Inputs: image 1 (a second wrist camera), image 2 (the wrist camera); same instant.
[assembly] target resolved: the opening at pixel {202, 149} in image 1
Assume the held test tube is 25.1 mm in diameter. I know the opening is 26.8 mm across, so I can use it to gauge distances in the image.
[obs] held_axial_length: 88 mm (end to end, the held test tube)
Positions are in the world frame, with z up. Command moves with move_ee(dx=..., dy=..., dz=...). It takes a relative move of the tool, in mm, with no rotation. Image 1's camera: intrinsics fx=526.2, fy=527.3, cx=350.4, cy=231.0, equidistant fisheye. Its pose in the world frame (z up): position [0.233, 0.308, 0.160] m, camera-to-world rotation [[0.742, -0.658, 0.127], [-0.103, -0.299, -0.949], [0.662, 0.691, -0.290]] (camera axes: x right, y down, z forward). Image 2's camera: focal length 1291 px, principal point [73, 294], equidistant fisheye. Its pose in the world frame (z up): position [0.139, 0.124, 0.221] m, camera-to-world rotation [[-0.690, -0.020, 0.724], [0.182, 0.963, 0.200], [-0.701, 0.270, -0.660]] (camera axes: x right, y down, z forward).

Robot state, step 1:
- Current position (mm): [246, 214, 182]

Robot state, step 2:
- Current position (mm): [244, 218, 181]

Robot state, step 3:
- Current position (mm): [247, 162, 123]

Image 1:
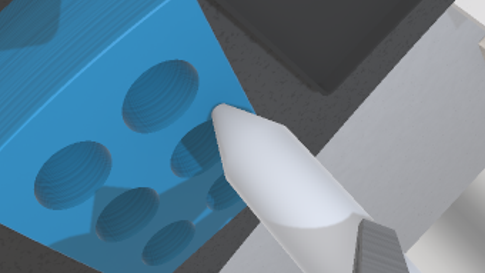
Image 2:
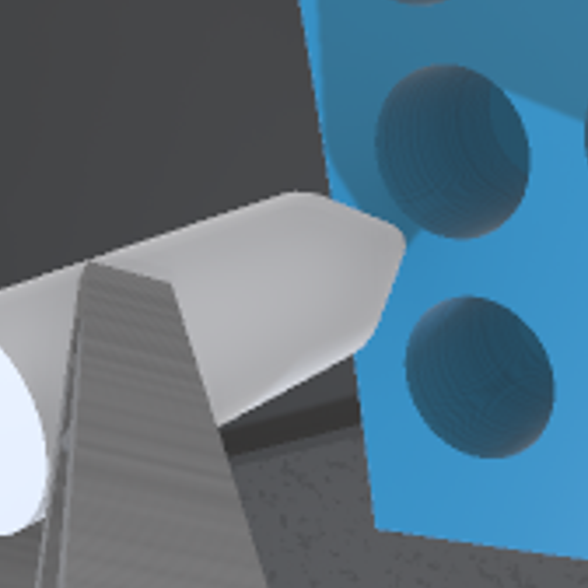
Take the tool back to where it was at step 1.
move_ee(dx=-1, dy=52, dz=59)
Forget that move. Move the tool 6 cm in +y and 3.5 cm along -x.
move_ee(dx=-35, dy=60, dz=0)
